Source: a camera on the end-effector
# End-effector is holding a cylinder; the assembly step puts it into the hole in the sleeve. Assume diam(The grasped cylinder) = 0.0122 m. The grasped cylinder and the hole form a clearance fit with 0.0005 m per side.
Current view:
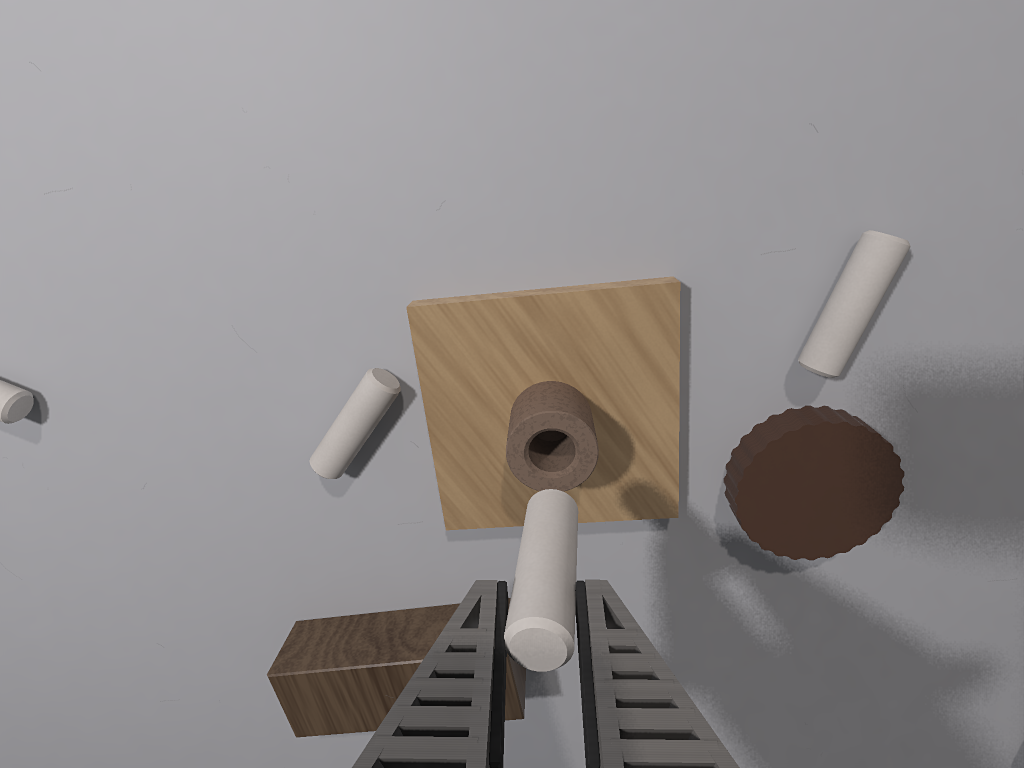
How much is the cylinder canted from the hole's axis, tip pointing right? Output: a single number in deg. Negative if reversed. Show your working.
Tip at [552, 508]
30 mm back along its center line: [543, 601]
If it were straight, that would be at [555, 600]
The difference has a component of 12.2 px left
At about 5.34 px/mm, that's 12.2 / 5.34 = 2.3 mm
Its back end leans asin(2.3 / 30) = 4° that way, so its tip points right
Answer: 4
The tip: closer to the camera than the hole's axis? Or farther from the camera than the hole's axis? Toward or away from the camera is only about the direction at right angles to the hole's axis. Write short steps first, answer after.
Tip at [552, 508], hole at [552, 453]
Gap along the axis ≈ 23.6 mm
Pushed straight in, it lands at [551, 459]
Its miss has a component of 5.8 px farther from the camera
Scale that way ≈ 3.17 px/mm
Offset = 5.8 / 3.17 = 1.8 mm
Answer: farther
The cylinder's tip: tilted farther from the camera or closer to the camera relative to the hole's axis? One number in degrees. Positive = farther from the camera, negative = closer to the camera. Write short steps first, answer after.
If it were straight, the cylinder would be seen about 34° from end-on
It's seen about 35° from end-on
Its back end leans 35 - 34 = 1° farther from the camera, so its tip points closer to the camera
Answer: -1
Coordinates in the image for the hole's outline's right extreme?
[575, 453]
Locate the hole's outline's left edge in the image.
[528, 454]
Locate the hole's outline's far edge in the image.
[552, 474]
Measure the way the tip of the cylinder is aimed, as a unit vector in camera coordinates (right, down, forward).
[0.13, -0.37, 0.92]
